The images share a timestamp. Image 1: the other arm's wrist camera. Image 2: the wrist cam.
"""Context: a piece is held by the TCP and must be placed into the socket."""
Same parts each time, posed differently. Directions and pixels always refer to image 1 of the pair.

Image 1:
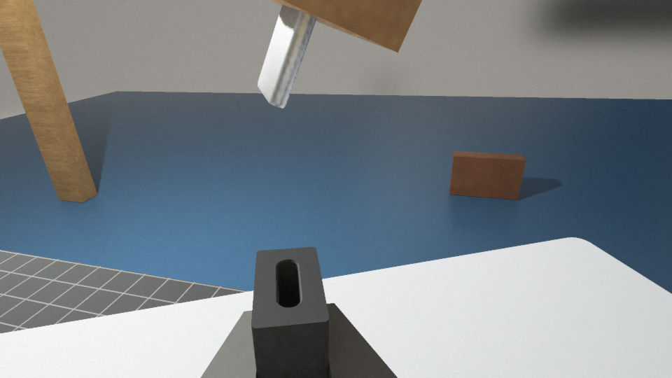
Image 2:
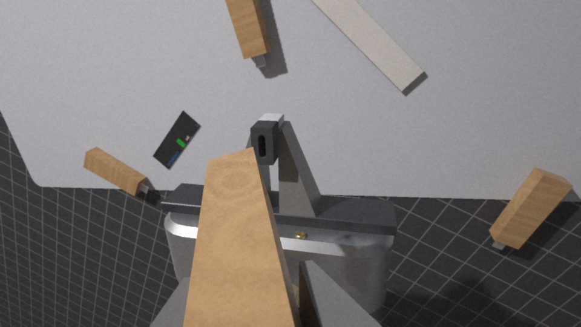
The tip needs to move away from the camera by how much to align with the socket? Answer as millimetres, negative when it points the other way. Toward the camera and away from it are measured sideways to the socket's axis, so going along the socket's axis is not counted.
-1.5
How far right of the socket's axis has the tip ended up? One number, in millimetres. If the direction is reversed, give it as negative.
-0.9
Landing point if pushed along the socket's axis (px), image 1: [281, 275]
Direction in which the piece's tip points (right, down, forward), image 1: [-0.37, 0.85, 0.36]
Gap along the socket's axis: 26.1 mm

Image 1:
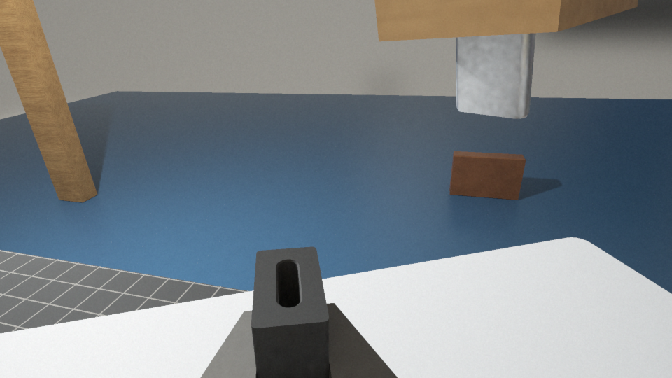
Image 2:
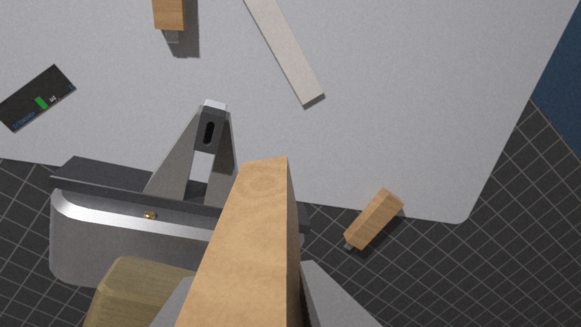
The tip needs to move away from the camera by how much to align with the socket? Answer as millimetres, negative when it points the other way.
-5.8
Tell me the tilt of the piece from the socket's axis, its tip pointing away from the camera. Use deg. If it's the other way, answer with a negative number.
2
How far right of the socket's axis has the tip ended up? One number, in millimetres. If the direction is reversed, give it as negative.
24.9
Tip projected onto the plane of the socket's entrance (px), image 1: [460, 273]
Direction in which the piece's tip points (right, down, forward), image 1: [0.15, 0.89, 0.43]
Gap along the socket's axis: 24.0 mm
